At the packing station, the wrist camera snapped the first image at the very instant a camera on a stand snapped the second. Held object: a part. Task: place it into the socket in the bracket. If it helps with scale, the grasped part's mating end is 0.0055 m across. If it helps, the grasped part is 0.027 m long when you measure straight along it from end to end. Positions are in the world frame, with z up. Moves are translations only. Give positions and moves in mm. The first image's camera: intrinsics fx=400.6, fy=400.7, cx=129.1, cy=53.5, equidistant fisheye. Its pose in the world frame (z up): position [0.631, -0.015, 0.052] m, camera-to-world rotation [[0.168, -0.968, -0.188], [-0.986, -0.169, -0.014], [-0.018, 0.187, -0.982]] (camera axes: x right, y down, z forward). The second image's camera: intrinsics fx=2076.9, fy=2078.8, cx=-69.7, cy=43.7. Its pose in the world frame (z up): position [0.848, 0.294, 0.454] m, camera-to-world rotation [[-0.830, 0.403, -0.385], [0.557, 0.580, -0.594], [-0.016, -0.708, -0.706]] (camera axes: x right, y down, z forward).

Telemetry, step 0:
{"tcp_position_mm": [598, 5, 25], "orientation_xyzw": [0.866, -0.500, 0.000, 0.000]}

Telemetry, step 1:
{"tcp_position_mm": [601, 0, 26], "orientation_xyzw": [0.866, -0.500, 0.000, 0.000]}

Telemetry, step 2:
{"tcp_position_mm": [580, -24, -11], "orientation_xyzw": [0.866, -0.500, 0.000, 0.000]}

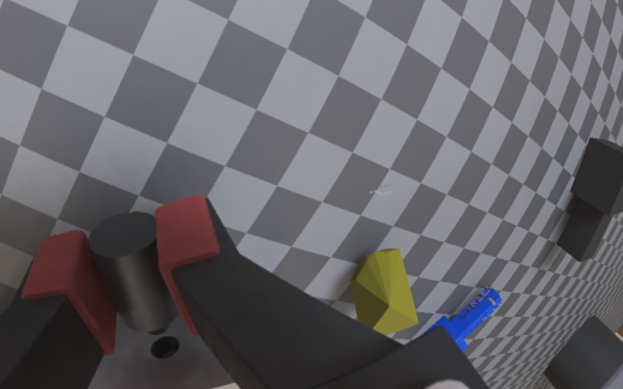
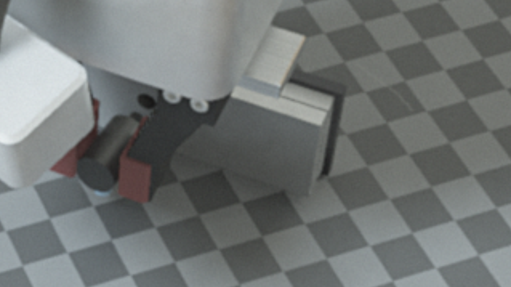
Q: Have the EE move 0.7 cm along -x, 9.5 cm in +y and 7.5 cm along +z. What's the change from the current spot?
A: [-7, 95, 75]

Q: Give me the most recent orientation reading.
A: [0.866, -0.500, 0.000, 0.000]
